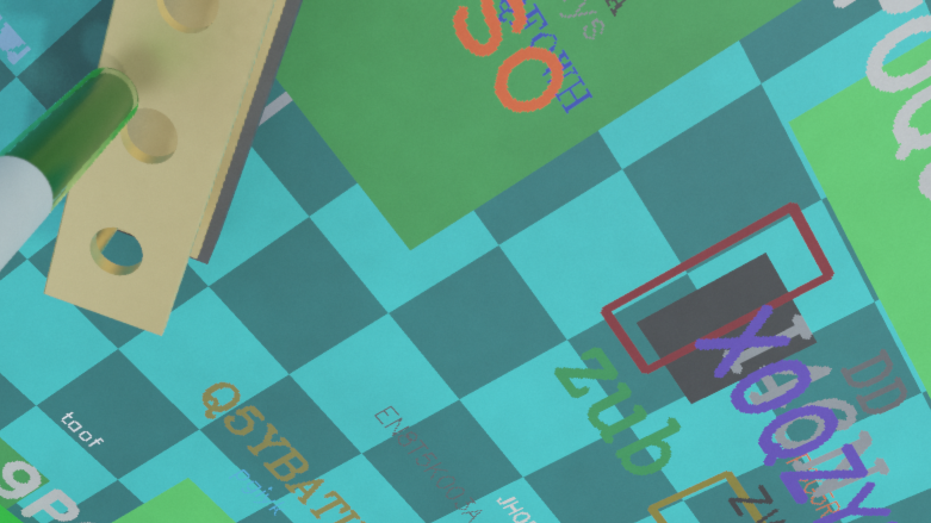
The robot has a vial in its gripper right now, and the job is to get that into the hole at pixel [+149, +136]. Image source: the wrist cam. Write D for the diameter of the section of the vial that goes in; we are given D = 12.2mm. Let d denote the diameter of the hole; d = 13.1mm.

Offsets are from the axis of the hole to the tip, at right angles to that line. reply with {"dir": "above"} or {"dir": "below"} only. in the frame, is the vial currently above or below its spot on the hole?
{"dir": "above"}
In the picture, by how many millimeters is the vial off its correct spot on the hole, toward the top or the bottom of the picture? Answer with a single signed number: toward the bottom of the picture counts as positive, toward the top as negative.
-12.2 mm
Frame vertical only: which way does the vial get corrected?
Toward the bottom
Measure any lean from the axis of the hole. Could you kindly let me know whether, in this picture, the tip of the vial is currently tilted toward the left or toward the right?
The tip is tilted toward the right.
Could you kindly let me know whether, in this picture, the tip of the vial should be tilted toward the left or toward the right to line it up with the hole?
The tip should be tilted toward the left.
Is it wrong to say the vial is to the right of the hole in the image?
Yes
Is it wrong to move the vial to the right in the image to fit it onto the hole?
No
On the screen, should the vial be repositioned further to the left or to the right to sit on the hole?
It should be repositioned further to the right.
